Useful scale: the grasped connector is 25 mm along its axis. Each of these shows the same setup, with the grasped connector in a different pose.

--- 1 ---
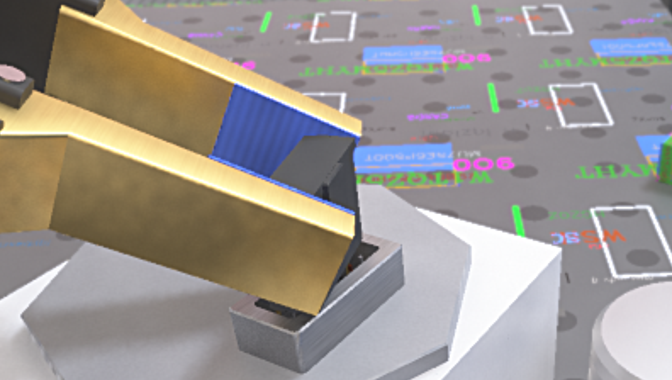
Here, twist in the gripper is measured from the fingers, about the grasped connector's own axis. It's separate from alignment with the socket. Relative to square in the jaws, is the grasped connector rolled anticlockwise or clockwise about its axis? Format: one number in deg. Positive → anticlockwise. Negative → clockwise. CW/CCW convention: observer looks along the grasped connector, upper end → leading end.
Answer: -16
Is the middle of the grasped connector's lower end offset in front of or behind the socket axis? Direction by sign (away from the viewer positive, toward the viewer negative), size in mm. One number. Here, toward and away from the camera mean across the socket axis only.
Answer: -0.1
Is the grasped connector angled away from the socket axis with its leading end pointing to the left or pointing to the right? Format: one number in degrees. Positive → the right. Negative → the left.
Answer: 0

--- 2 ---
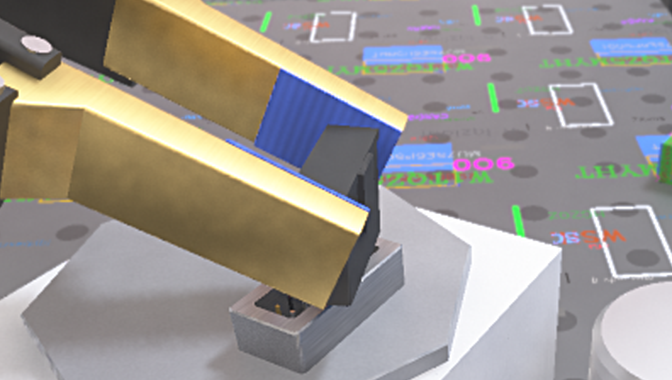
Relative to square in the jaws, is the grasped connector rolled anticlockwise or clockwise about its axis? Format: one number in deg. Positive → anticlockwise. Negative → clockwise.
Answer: 0
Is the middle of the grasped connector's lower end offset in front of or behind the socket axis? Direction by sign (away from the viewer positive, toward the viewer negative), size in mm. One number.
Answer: -2.0
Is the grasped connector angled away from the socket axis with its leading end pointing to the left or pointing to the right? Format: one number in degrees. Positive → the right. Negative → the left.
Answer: -3

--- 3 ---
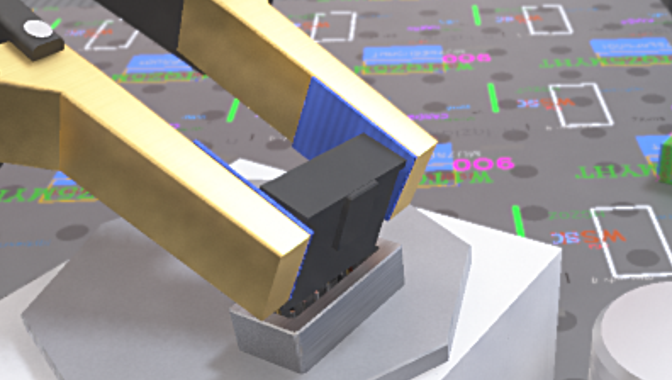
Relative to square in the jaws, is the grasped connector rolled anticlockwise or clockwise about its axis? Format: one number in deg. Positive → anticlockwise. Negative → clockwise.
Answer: -1
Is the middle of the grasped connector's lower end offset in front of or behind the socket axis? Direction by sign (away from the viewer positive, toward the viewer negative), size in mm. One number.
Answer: -3.7
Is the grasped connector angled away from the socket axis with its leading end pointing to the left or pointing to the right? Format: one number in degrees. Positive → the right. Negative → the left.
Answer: -18

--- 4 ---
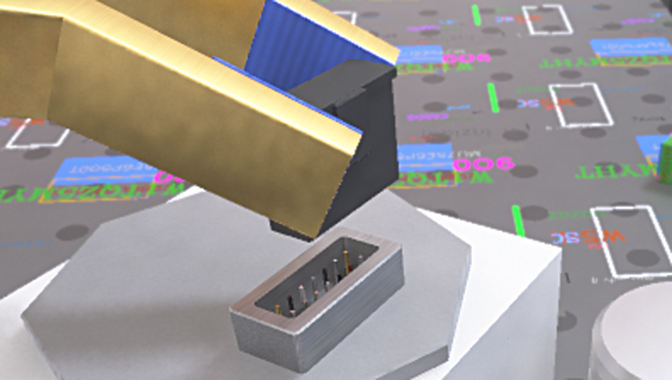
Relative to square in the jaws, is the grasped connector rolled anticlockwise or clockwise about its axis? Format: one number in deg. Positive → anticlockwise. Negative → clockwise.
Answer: -25
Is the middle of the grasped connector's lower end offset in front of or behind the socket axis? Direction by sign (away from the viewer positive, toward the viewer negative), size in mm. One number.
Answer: 1.4
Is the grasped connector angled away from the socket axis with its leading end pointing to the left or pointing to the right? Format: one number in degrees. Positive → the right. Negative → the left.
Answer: 0
